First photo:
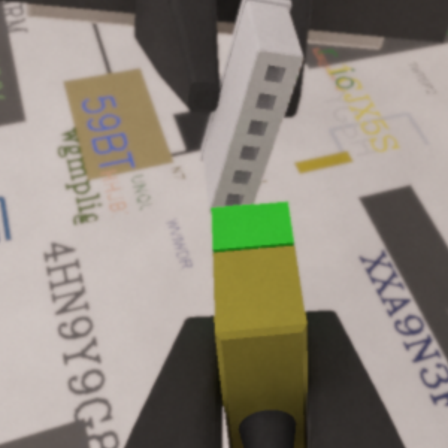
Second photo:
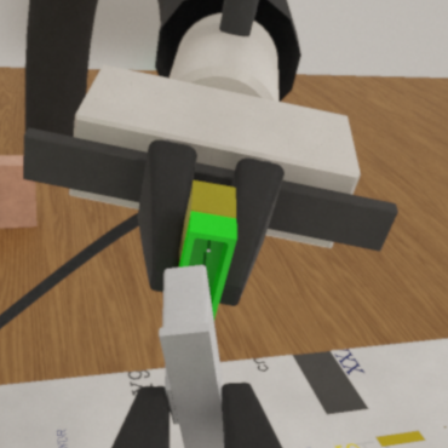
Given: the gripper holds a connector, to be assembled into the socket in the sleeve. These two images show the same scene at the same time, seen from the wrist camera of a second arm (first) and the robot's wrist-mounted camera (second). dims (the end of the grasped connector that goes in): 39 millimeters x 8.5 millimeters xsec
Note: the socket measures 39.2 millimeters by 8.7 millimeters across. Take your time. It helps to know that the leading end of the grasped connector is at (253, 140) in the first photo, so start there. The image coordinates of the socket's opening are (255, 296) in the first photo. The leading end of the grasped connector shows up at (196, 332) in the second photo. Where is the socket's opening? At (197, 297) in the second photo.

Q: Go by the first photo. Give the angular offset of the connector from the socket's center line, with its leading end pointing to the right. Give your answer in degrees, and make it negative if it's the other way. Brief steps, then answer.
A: Leading end at (253, 140)
10 mm back along its center line: (247, 109)
If it were straight, that would be at (250, 109)
The difference has a component of 2.7 px to the left
At about 5.12 px/mm, that's 2.7 / 5.12 = 0.5 mm
Its back end leans asin(0.5 / 10) = 3° that way, so its leading end points to the right
Answer: +3
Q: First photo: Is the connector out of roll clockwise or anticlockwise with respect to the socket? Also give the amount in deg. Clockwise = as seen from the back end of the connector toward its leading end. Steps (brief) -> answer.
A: Across its leading end, its midline runs from (231, 137) to (275, 143)
Matched to the socket, that would run from (230, 143) to (276, 138)
So it's rolled about 17° anticlockwise
Answer: Anticlockwise, 17°
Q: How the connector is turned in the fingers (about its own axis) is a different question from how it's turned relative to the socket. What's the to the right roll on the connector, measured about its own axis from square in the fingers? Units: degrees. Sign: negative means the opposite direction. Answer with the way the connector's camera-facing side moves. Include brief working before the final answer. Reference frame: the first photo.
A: Across its leading end, its midline runs from (231, 137) to (275, 143)
Square in the fingers, that would run from (230, 139) to (275, 142)
So it's rolled about 5° to the right
Answer: +5
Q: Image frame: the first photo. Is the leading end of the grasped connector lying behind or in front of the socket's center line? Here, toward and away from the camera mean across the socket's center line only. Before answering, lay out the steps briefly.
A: The first photo: leading end at (253, 140), socket at (255, 296)
The second photo: leading end at (196, 332), socket at (197, 297)
Let g be the gap along the axis, d the offset away from the first photo's camera, and s the offset to the right in the first photo
s ≈ 2.2 mm
In the first photo it looks 28.0 mm out along the axis: 0.76 g - 0.65 d + 0.01 s = 28.0
In the second photo it looks 7.8 mm out along the axis: 0.68 g + 0.72 d - 0.12 s = 7.8
Solving: g = 25.7 mm, d = -13.0 mm
Answer: In front
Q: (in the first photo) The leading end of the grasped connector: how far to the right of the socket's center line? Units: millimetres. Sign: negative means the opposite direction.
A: +2.2
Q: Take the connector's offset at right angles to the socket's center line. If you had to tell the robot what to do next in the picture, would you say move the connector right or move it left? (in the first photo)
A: I'd say move it left.
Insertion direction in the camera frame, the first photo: [0.10, 0.58, -0.81]
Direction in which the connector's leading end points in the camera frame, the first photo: [0.15, 0.58, -0.80]
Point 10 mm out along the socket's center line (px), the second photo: (196, 324)
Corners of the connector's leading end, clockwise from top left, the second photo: (163, 268), (205, 264), (223, 387), (188, 391)
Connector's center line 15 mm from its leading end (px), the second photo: (197, 387)
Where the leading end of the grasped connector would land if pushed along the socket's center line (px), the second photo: (199, 258)
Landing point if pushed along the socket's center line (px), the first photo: (264, 240)
